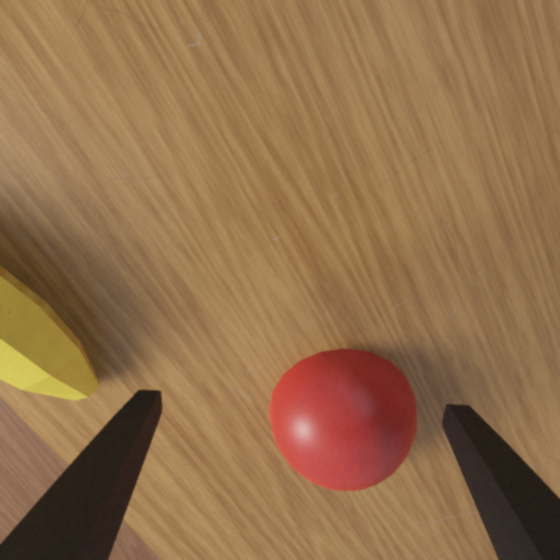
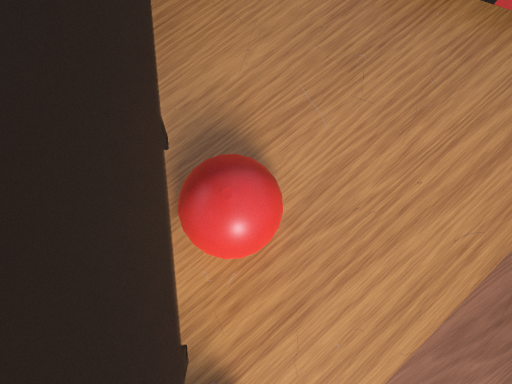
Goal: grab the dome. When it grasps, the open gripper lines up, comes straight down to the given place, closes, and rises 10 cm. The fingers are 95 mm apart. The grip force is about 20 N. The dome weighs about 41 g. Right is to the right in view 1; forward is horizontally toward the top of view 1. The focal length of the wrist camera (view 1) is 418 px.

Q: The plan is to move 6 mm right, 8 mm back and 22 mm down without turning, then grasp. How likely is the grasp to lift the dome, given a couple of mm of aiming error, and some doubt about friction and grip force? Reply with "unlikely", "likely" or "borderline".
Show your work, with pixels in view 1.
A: Open fingertips: [194, 378] and [436, 390]
Their height above the table: 14 mm
Way in: clear.
The fingers overlap it by 12 mm from their tips.
They only catch its edge, so the first finger pushes it aside.
Answer: unlikely
